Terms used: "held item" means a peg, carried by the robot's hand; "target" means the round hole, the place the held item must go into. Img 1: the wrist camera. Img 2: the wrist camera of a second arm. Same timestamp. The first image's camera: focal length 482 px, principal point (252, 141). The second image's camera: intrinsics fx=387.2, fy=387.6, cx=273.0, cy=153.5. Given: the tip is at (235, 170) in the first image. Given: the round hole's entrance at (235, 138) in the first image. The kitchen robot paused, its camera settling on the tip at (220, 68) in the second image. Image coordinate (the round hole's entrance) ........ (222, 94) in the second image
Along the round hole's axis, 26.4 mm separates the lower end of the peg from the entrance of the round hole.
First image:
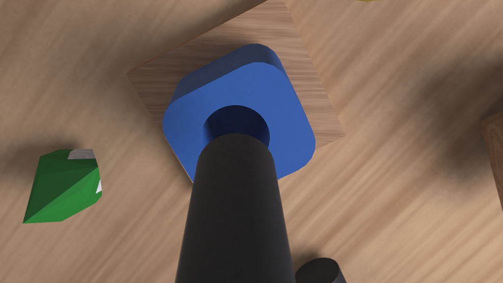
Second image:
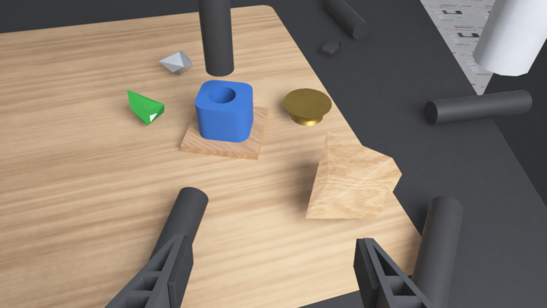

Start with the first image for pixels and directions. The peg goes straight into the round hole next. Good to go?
Yes. It's lined up and straight, so guide it straight in.
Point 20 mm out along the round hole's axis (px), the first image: (235, 161)
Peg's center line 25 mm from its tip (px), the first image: (235, 212)
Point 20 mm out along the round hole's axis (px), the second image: (220, 75)
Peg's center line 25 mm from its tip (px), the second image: (217, 40)
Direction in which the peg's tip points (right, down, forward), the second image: [-0.02, 0.70, 0.71]
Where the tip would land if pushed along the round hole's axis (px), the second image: (222, 95)
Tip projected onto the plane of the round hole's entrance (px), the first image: (235, 138)
